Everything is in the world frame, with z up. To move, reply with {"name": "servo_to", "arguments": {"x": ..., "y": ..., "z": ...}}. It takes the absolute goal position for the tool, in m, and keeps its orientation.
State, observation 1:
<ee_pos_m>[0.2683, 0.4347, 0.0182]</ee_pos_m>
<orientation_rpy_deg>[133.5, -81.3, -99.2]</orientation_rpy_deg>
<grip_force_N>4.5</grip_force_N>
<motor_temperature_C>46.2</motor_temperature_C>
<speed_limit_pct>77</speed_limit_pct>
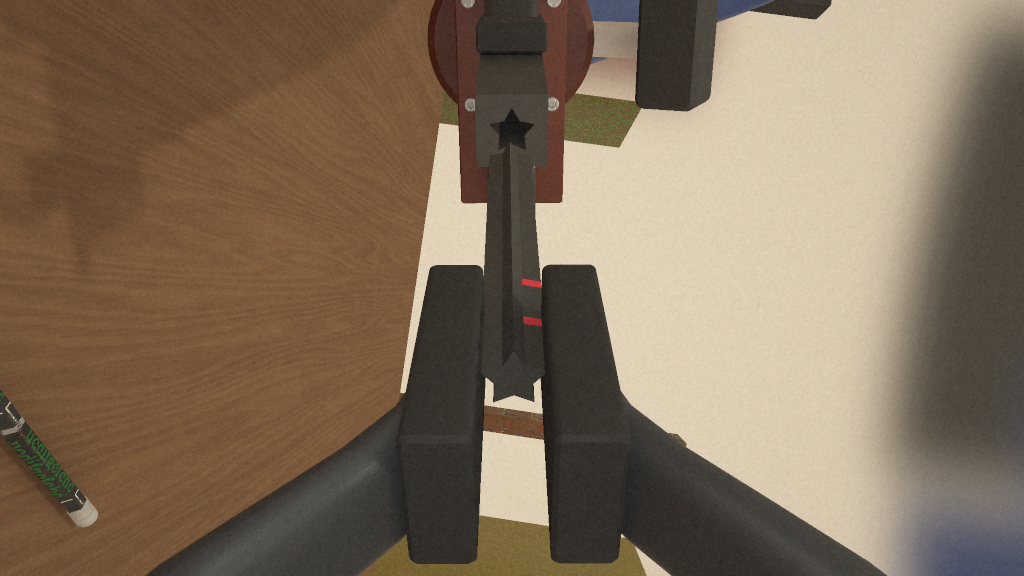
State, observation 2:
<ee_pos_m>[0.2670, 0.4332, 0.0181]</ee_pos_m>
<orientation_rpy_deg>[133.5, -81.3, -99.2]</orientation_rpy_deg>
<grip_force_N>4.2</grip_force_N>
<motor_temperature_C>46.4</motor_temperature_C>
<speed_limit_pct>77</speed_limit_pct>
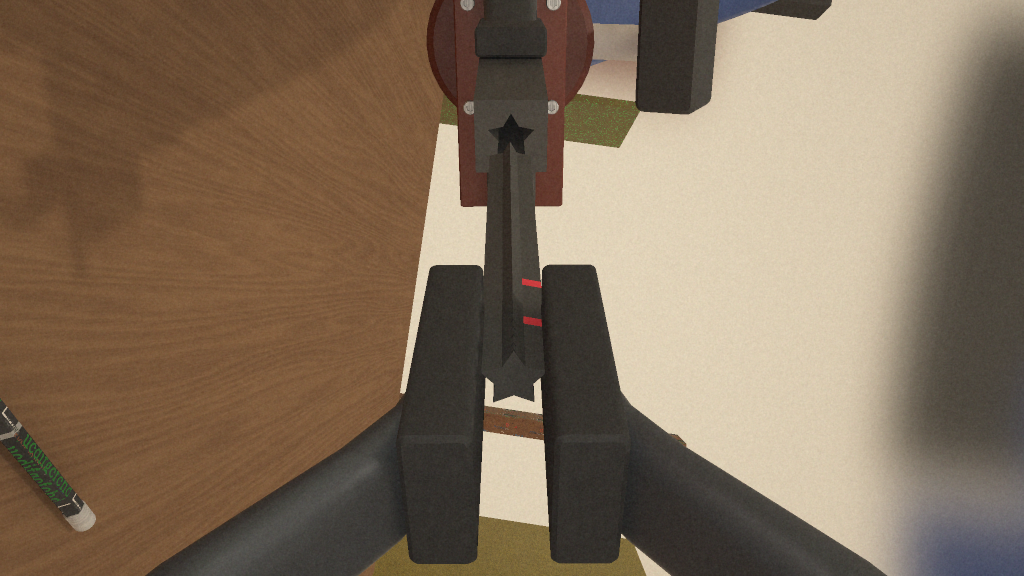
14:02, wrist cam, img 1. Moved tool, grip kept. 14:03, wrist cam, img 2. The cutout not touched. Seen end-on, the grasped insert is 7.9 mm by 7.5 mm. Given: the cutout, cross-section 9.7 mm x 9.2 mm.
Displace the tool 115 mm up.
{"name": "servo_to", "arguments": {"x": 0.2670, "y": 0.4332, "z": 0.1331}}
